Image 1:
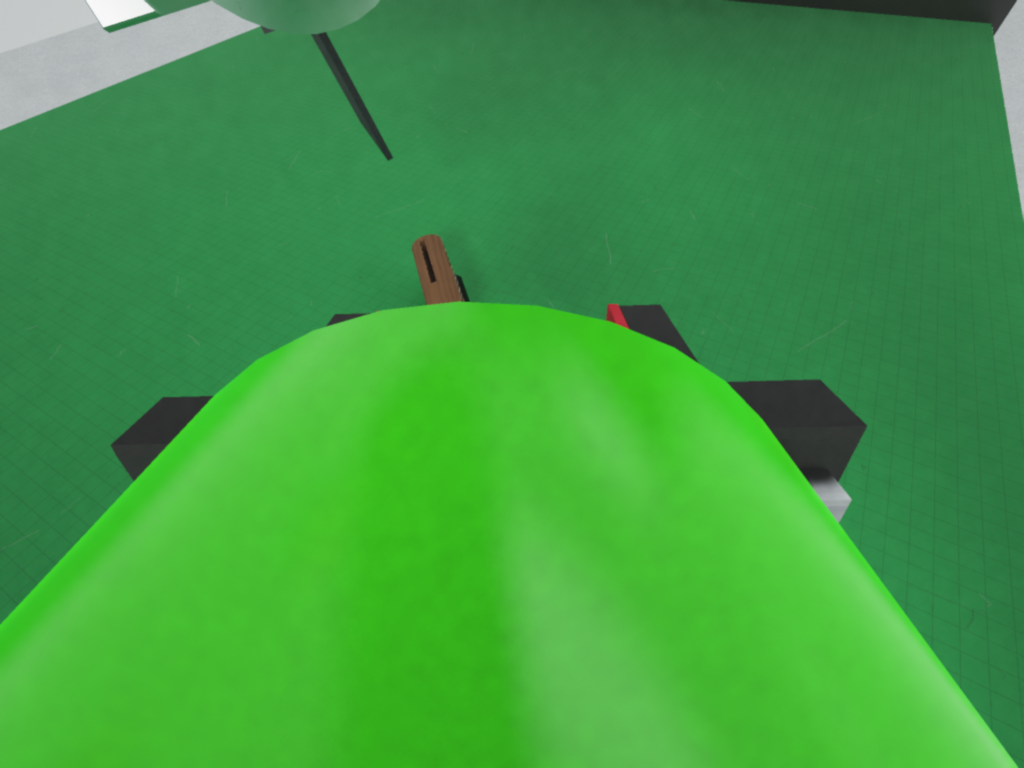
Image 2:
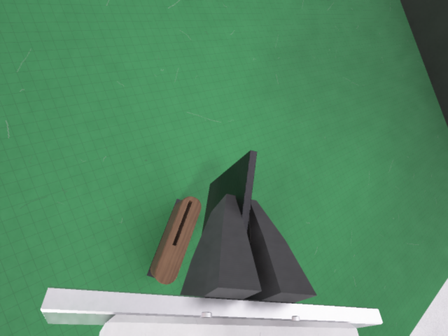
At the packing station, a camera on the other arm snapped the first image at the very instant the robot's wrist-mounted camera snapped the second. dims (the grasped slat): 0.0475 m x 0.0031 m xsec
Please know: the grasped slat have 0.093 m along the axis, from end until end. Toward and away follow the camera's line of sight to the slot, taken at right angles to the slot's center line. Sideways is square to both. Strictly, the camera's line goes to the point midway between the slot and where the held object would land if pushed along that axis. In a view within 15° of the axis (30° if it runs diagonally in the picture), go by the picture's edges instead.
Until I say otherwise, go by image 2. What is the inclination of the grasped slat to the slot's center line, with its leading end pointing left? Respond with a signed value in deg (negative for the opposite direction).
-7
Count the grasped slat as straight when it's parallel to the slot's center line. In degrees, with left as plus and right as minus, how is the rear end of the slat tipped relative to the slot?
+7°
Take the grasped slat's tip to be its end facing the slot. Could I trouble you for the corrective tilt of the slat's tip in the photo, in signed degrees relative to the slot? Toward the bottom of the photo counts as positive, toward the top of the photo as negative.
+3°
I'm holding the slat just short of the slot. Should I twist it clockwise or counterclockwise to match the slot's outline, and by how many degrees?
Clockwise, 11 degrees.
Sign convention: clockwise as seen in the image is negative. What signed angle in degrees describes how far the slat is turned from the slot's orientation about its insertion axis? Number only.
11
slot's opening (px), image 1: x=427, y=260
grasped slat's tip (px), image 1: x=376, y=139
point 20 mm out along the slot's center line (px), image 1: x=417, y=236
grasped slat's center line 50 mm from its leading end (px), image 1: x=319, y=36
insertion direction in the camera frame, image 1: [0.18, 0.56, 0.81]
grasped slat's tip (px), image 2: x=206, y=215
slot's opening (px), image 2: x=182, y=222
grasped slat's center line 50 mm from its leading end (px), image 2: x=222, y=211
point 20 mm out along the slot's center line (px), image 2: x=187, y=221
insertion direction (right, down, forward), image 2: [-0.37, 0.24, 0.90]
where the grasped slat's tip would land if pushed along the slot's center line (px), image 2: x=182, y=222
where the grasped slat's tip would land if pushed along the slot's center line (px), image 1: x=427, y=260
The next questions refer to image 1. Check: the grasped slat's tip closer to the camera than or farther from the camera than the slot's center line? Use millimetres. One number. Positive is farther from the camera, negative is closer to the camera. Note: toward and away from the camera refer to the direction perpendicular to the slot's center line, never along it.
-0.1
